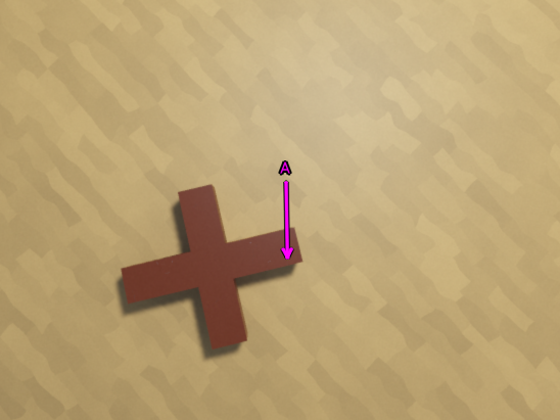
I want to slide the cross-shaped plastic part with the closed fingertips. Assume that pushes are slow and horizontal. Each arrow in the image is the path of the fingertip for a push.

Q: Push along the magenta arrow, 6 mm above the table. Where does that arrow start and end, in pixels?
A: From [286, 182] to [287, 257]

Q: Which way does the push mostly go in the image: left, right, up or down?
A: down

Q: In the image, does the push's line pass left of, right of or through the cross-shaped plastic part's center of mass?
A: Right of it

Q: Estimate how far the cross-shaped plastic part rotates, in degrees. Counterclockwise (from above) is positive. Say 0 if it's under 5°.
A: -22
